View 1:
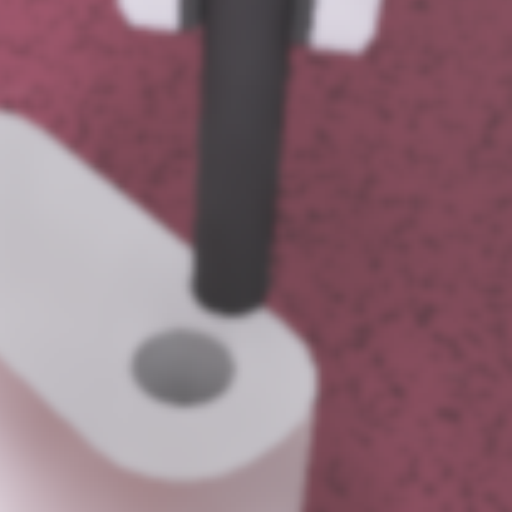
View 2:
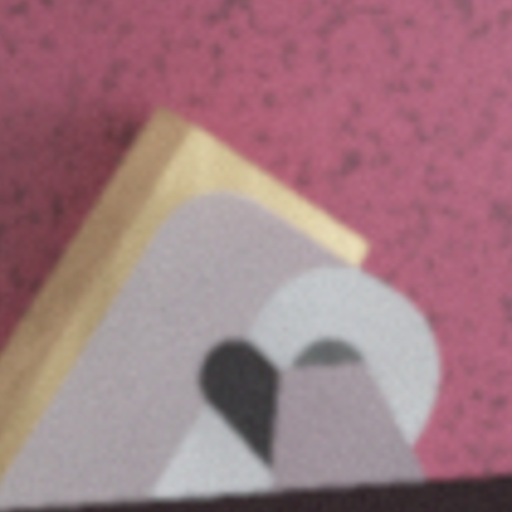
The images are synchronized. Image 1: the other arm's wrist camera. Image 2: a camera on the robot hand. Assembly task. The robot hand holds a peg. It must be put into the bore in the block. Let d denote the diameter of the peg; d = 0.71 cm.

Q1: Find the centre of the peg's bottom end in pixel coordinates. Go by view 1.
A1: (229, 289)
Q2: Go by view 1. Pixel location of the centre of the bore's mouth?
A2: (183, 367)
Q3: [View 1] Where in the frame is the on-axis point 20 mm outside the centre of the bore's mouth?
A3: (191, 188)
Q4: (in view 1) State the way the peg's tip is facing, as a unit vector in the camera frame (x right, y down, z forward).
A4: [0.00, 0.74, 0.67]
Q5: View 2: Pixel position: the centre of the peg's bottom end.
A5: (232, 375)
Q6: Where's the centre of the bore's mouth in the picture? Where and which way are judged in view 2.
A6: (327, 384)
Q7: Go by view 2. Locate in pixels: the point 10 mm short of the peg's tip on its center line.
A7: (264, 407)
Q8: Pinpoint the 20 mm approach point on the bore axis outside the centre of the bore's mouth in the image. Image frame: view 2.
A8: (406, 452)
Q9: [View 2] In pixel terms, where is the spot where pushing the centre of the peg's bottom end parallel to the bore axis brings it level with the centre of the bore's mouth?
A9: (232, 374)
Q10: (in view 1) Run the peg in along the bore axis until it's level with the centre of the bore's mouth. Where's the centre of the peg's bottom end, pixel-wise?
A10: (229, 290)
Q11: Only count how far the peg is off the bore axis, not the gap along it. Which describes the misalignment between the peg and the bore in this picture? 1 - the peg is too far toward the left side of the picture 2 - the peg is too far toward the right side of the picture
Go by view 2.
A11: 1
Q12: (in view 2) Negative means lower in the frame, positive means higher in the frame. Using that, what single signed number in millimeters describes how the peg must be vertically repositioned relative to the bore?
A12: -1.8 mm
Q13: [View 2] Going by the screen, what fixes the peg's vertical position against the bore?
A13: Bring it lower
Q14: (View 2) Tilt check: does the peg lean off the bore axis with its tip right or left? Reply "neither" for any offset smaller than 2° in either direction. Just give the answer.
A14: neither
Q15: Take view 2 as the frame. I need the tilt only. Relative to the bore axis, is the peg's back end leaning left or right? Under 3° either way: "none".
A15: none
